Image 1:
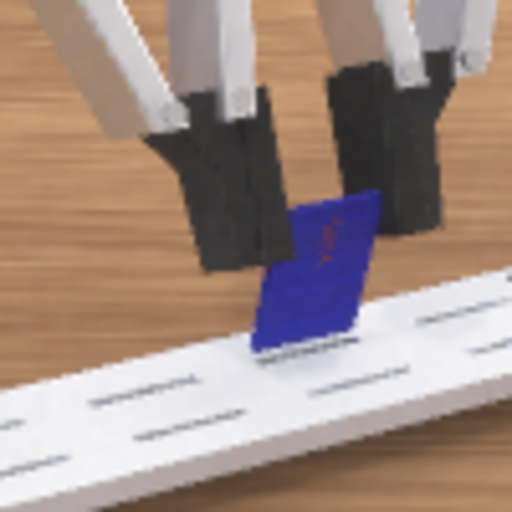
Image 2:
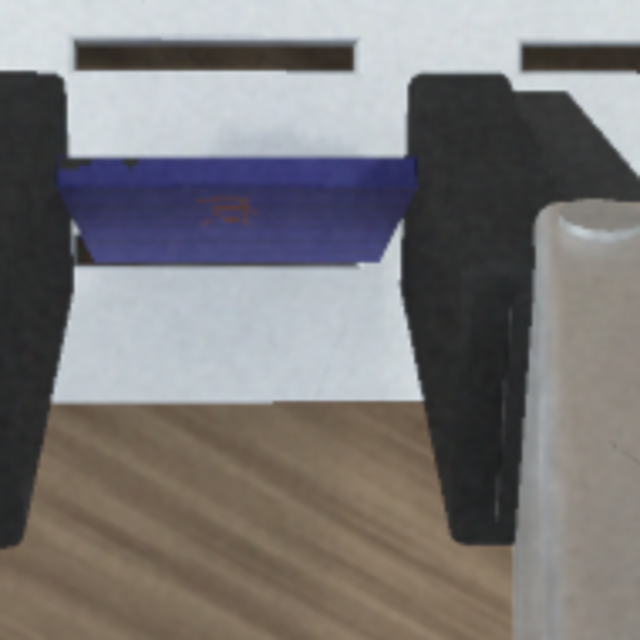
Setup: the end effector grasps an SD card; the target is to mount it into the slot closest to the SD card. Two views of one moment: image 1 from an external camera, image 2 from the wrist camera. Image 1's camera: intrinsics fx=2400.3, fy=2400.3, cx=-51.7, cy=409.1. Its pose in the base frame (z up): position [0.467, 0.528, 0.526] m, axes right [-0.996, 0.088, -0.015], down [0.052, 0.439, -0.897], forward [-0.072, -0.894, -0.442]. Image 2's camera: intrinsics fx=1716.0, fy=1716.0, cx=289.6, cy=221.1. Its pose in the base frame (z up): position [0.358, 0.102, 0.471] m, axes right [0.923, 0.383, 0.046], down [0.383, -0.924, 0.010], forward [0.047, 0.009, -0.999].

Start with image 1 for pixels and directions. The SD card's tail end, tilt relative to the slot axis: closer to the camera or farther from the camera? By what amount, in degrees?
closer, 8°

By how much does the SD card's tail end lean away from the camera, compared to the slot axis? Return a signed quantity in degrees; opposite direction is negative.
-8

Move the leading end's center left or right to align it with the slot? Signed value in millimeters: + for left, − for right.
-1

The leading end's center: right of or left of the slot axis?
left

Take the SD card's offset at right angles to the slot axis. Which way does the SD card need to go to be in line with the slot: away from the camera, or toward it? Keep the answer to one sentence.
It needs to go away from the camera.

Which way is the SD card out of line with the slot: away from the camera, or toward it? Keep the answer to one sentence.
It is out of line toward the camera.

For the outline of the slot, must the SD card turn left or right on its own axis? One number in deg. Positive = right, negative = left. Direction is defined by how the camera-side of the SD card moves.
0

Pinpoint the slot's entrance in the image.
(308, 349)

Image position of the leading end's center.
(302, 339)

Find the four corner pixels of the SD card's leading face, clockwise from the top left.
(249, 348), (348, 325), (354, 330), (254, 353)

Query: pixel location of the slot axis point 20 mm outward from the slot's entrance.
(313, 257)

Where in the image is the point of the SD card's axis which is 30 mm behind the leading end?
(329, 210)

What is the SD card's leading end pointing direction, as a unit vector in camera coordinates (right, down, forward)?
[-0.09, 0.81, 0.58]

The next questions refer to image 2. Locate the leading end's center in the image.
(237, 250)

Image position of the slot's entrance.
(216, 250)

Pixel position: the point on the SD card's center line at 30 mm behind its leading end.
(237, 177)

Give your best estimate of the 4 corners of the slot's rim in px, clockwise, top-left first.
(73, 234), (359, 234), (359, 266), (73, 266)

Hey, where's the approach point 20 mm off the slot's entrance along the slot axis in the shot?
(217, 257)

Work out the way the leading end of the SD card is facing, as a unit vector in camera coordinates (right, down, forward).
[-0.03, 0.18, 0.98]

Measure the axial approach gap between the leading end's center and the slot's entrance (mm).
3 mm

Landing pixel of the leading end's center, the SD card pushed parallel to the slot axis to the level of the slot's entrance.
(237, 250)

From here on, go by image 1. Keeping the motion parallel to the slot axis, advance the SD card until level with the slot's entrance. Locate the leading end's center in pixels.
(301, 351)
